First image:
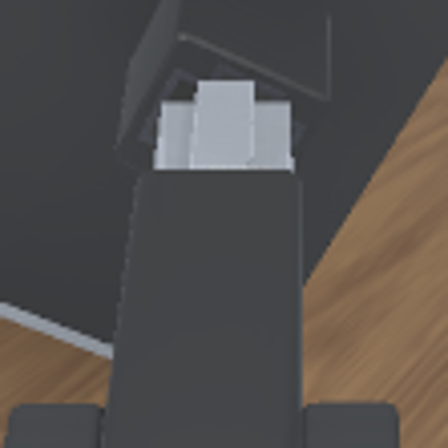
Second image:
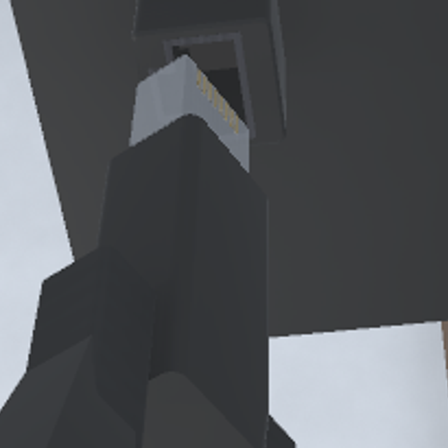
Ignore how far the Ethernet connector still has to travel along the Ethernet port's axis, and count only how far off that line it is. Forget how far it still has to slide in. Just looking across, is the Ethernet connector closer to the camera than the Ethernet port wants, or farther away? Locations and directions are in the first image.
closer

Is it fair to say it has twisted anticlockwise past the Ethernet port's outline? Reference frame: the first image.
Yes

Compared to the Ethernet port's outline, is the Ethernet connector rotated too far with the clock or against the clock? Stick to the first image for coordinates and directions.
against
